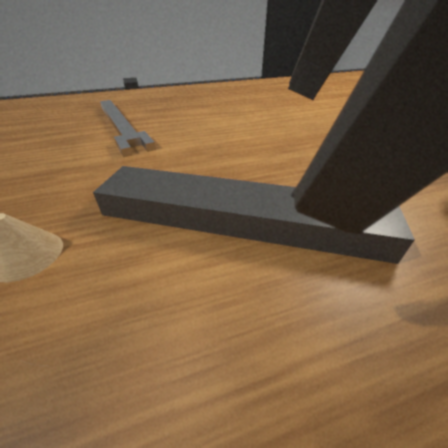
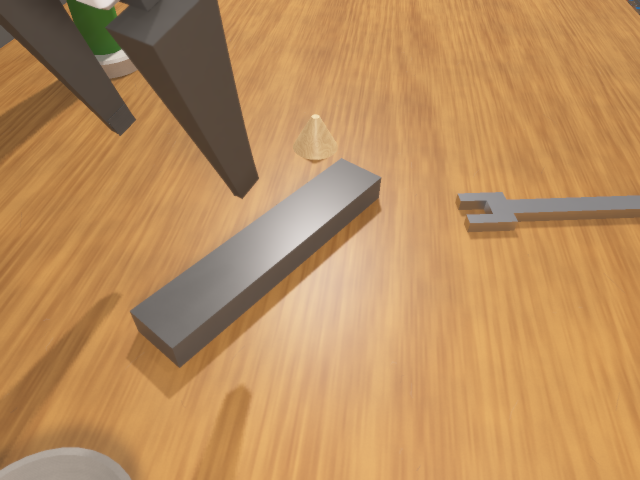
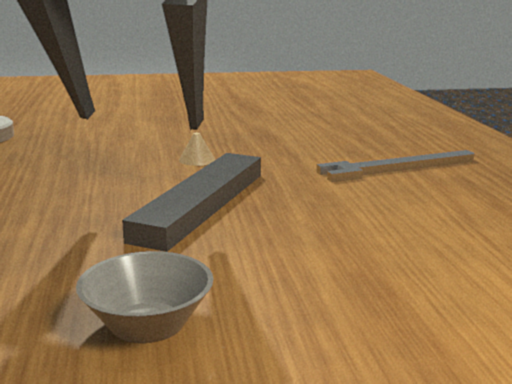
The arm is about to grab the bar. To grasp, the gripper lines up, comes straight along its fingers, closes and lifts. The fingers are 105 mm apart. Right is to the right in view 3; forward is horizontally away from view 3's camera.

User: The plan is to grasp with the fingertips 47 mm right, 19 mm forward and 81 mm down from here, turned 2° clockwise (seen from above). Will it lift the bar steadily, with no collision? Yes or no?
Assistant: Yes
